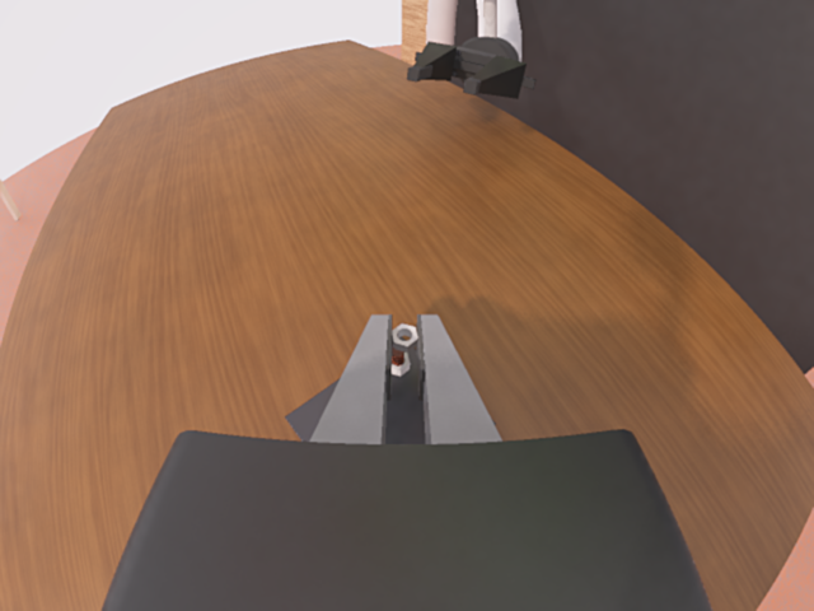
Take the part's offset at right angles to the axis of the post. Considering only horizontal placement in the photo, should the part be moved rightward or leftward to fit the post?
It should be moved leftward.

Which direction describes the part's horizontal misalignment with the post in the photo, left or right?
Right

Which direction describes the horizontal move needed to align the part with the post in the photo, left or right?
Left
